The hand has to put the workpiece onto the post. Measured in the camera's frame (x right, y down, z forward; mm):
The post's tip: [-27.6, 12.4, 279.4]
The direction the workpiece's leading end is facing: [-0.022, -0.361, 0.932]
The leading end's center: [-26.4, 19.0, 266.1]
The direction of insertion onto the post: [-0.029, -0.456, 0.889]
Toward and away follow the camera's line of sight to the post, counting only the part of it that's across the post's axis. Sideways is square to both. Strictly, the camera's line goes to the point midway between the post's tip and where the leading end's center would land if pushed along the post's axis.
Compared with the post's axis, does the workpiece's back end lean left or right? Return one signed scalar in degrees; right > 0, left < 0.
-1
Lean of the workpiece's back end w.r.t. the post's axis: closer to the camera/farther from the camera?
Closer
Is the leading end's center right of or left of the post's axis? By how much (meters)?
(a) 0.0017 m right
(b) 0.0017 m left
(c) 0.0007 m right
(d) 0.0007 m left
c
